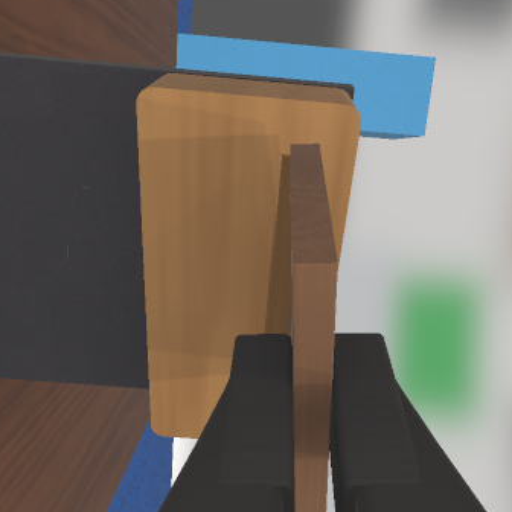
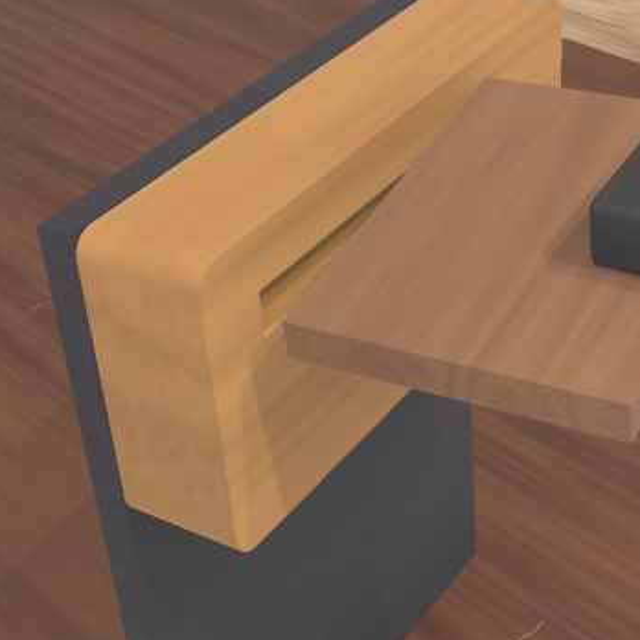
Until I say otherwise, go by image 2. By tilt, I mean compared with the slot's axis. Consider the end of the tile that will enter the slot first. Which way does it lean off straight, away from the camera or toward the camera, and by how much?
Toward the camera, 3.4°
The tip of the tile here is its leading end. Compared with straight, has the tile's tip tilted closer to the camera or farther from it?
Closer to the camera.
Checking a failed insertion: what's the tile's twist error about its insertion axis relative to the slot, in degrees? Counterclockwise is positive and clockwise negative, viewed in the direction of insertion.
6.1°
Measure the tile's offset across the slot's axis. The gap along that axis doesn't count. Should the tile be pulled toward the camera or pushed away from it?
pushed
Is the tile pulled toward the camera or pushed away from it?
pulled
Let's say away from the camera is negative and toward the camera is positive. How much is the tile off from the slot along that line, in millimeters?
+6.9 mm
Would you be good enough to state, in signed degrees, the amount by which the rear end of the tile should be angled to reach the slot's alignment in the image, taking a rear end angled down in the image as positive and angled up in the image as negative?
+2.6°
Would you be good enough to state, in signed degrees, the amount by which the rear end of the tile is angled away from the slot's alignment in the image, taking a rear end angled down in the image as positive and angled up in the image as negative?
-2.6°
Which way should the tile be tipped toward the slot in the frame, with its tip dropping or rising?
rising
